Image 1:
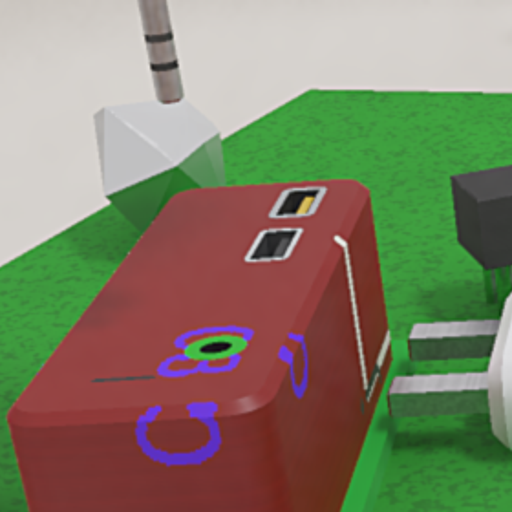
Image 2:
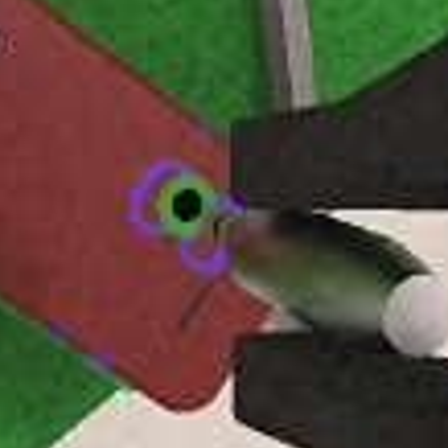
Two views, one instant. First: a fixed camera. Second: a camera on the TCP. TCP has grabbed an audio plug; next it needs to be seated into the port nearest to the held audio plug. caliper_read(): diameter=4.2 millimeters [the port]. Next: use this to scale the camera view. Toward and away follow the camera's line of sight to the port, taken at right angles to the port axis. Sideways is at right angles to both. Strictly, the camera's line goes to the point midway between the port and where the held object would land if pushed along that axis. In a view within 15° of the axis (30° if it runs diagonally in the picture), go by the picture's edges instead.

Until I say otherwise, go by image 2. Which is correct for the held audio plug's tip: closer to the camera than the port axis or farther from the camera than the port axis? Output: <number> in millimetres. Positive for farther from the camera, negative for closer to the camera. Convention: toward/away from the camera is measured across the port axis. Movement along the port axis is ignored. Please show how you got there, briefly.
Image 2: leading end at [213, 221], port at [187, 205]
Image 1: leading end at [171, 101], port at [215, 347]
Let g be the gap along the axis, d the offset away from image 2's camera, and s the offset downward in image 2
s ≈ 0.5 mm
In image 2 it looks 3.1 mm out along the axis: 0.38 g + 0.92 d = 3.1
In image 1 it looks 31.1 mm out along the axis: 0.94 g - 0.35 d + 0.02 s = 31.1
Solving: g = 29.8 mm, d = -8.9 mm
Answer: -8.9

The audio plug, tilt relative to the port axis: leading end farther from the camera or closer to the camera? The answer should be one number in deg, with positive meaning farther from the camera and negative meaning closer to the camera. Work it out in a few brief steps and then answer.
Leading end at [213, 221]
30 mm back along its center line: [357, 287]
If it were straight, that would be at [359, 285]
The difference has a component of 1.1 px closer to the camera
At about 11.5 px/mm, that's 1.1 / 11.5 = 0.1 mm
Its rear end leans asin(0.1 / 30) = 0° that way
Answer: 0

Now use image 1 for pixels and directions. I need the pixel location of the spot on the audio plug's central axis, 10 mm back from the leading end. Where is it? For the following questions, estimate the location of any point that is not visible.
[155, 21]

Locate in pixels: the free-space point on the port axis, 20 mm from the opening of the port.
[188, 197]

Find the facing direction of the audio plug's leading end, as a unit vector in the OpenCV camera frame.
[0.08, 0.89, 0.45]

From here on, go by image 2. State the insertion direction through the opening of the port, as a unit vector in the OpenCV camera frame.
[-0.25, -0.06, 0.97]

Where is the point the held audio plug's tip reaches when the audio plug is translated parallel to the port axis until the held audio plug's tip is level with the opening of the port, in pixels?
[124, 183]

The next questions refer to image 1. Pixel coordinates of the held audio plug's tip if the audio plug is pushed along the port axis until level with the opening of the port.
[211, 323]
